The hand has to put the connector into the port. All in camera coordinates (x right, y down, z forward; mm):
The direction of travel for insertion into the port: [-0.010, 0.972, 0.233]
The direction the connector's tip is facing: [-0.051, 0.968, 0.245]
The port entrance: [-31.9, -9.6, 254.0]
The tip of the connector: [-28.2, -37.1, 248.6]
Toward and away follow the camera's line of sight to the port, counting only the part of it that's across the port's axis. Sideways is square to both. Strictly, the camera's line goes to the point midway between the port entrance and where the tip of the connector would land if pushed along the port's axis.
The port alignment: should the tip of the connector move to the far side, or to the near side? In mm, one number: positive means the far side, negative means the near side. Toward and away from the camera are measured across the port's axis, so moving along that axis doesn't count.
-0.7
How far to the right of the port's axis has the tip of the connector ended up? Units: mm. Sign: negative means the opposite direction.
3.5
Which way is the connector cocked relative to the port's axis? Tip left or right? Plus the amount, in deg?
left, 2.2 degrees
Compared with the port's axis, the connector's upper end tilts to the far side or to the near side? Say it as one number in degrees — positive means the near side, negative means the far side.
1.0
